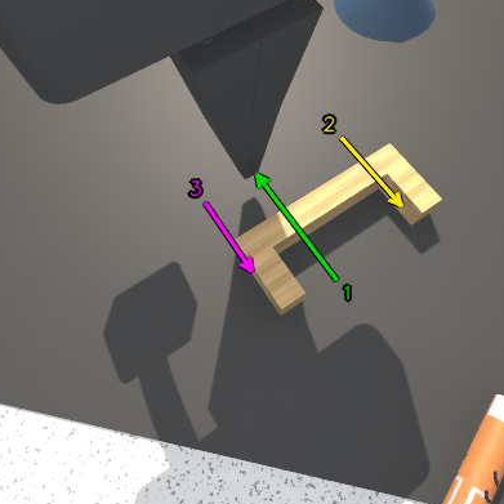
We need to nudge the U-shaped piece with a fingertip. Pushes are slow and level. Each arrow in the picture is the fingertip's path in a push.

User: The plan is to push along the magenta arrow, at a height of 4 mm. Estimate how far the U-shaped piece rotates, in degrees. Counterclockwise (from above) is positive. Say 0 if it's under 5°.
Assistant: 13
